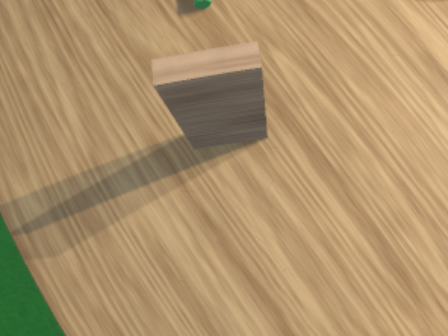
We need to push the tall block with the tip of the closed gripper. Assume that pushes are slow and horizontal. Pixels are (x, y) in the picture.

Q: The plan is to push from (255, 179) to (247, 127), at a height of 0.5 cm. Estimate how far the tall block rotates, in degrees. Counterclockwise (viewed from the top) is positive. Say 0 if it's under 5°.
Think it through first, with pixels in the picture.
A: In the picture, it goes mostly up.
The center of mass is at (219, 105). Projected to the push's height, it's at (228, 132).
The push's line passes right of the center of mass.
Pushing up, right of the center of mass, turns it counterclockwise.
Answer: 23
